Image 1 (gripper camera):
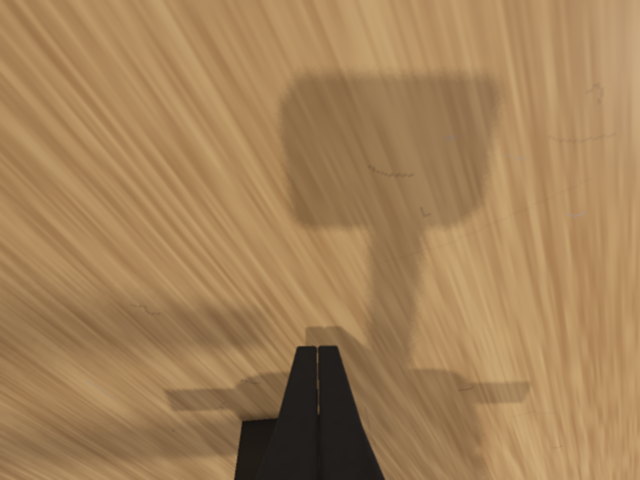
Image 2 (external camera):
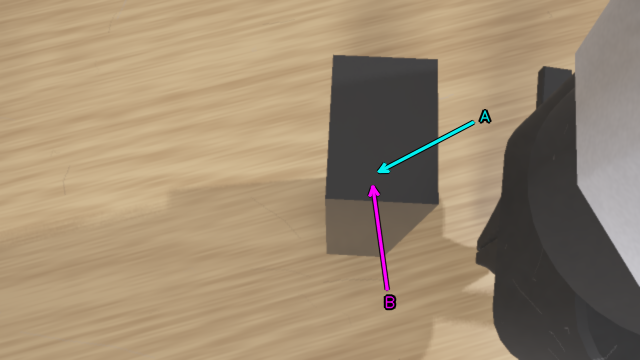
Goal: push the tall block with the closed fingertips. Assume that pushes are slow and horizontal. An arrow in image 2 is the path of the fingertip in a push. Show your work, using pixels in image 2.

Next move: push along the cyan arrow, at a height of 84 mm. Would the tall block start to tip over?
Center of mass: [365, 185]
Path: [472, 122] to [379, 171]
The push is 84 mm up, and the edge of the base is 16 mm past the center of mass.
Tipping takes table friction over about 0.2, and most tables have more.
Answer: Yes
